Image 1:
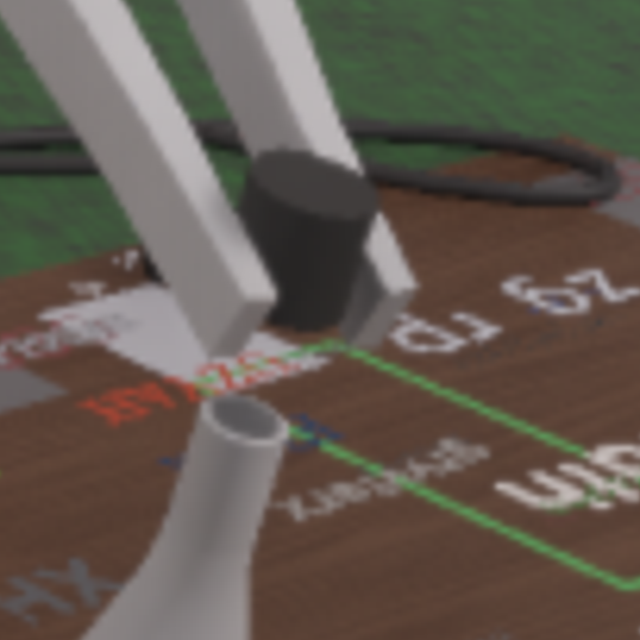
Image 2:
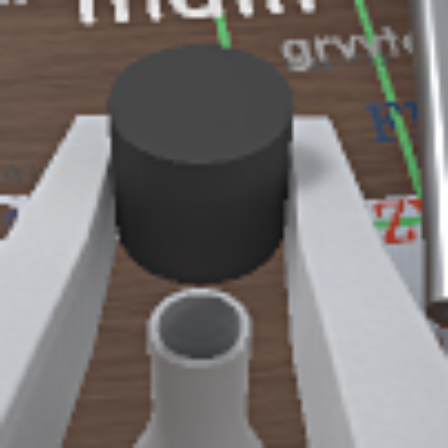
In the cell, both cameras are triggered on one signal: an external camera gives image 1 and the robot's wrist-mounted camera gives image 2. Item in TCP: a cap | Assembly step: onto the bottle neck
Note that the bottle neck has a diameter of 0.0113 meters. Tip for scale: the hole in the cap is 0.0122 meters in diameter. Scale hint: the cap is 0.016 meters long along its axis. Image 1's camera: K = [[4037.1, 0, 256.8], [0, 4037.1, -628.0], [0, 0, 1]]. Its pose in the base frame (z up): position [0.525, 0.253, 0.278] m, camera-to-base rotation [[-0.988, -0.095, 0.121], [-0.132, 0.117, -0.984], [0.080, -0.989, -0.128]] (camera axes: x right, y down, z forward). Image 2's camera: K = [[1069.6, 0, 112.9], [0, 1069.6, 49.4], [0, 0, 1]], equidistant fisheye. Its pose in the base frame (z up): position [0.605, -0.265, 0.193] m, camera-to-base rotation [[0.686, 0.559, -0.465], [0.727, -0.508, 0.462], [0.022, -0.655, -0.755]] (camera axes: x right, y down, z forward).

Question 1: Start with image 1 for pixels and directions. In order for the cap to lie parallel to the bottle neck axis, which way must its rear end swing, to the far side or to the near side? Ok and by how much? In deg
0°

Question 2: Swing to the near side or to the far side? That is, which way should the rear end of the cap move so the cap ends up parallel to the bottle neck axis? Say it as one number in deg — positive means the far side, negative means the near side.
0
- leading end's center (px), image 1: (280, 296)
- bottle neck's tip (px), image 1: (245, 418)
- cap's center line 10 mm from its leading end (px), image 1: (302, 224)
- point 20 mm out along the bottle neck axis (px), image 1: (289, 275)
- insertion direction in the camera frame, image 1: [-0.27, 0.93, 0.24]
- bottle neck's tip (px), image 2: (200, 326)
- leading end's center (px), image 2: (200, 223)
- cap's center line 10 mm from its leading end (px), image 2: (200, 148)
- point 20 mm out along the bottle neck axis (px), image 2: (200, 197)
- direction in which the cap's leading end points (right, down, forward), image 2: [0.05, 0.80, 0.60]
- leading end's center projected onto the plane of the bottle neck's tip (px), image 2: (200, 329)
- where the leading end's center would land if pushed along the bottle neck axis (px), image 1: (243, 416)
